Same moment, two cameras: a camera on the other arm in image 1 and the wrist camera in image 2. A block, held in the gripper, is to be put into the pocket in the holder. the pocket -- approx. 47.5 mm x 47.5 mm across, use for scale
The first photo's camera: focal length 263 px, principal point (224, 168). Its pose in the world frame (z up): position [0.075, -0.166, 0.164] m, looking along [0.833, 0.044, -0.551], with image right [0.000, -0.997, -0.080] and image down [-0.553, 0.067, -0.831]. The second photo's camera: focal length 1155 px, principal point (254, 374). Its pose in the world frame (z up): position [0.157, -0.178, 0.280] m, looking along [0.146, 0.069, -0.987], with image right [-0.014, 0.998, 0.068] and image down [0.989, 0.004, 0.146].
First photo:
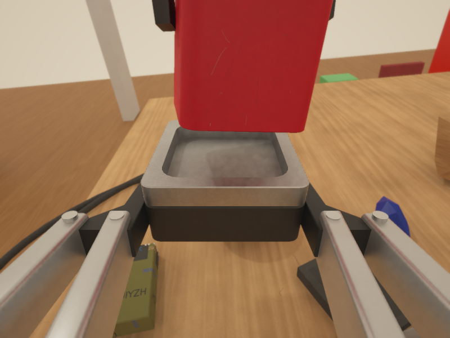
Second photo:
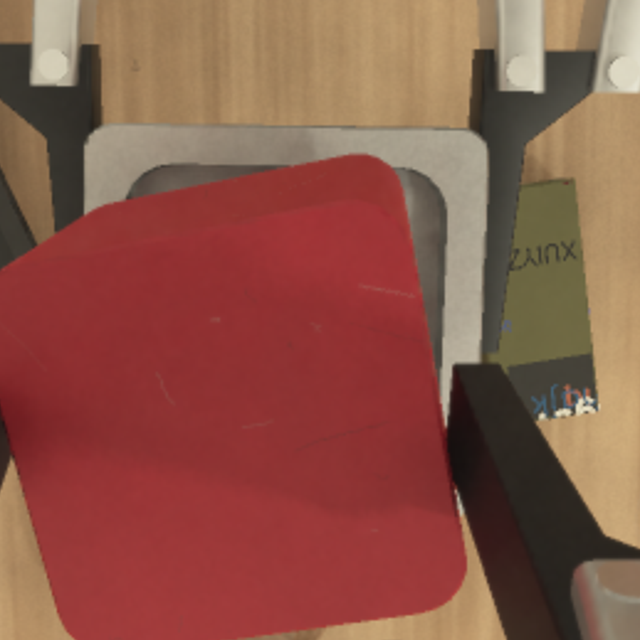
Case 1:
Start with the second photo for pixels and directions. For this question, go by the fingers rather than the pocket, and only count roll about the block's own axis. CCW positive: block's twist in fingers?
+12.9°
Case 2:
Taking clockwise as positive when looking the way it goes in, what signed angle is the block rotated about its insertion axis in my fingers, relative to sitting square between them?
-12.9°
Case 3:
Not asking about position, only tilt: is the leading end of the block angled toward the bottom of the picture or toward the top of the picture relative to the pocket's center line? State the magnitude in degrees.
up, 7.8 deg
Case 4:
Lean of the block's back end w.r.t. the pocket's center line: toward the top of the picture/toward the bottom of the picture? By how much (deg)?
down, 7.8 deg
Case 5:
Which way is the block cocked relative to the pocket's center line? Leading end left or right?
right
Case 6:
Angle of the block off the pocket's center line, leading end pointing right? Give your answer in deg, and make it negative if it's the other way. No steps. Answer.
5.3
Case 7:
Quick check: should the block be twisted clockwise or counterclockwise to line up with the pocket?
clockwise
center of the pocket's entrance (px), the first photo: (225, 146)
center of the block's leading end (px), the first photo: (232, 115)
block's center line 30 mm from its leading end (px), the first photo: (241, 31)
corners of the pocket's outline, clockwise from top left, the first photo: (178, 124), (271, 124), (291, 177), (158, 177)
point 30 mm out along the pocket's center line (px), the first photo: (225, 73)
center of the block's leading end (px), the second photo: (262, 339)
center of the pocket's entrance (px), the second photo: (283, 327)
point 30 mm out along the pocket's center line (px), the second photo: (286, 356)
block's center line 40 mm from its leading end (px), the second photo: (224, 440)
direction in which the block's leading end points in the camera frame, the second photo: [0.10, -0.29, 0.95]
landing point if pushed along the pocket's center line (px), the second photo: (262, 327)
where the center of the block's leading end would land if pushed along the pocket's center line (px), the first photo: (232, 145)
